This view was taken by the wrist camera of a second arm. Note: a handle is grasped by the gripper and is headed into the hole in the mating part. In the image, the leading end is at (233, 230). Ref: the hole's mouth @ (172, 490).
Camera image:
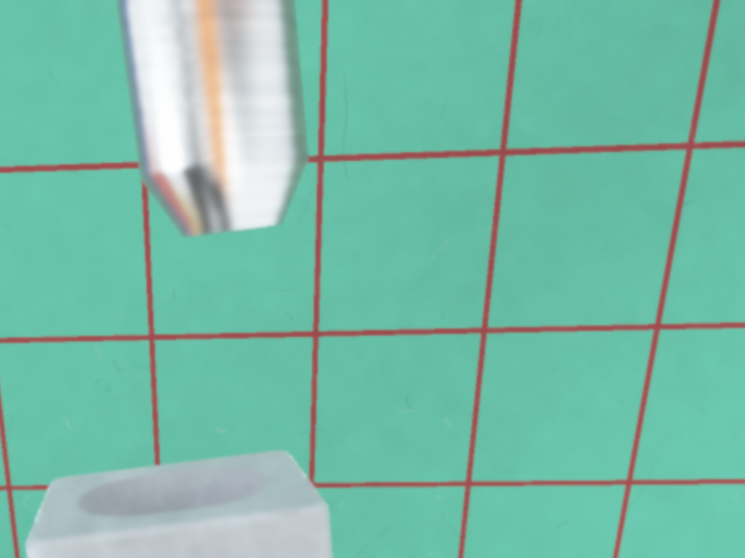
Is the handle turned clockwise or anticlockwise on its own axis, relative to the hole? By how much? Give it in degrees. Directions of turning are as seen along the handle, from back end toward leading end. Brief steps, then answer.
Across its leading end, its midline runs from (190, 236) to (273, 225)
Matched to the hole, that would run from (180, 237) to (285, 223)
So it's rolled about 33° anticlockwise
=> anticlockwise, 33°
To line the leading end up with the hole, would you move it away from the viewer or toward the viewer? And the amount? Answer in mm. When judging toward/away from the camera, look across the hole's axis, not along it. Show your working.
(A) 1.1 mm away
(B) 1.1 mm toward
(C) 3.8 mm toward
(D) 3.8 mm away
Leading end at (233, 230), hole at (172, 490)
Gap along the axis ≈ 18.9 mm
Pushed straight in, it lands at (258, 495)
Its miss has a component of 14.7 px toward the viewer
Scale that way ≈ 3.91 px/mm
Offset = 14.7 / 3.91 = 3.8 mm
=> D
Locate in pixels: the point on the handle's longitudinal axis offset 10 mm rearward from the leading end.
(215, 72)
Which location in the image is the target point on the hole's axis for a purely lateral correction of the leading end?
(141, 242)
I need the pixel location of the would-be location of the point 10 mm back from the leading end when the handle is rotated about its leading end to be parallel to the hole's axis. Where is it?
(217, 71)
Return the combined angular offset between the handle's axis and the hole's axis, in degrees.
1°
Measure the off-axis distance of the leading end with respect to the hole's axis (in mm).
7.5 mm
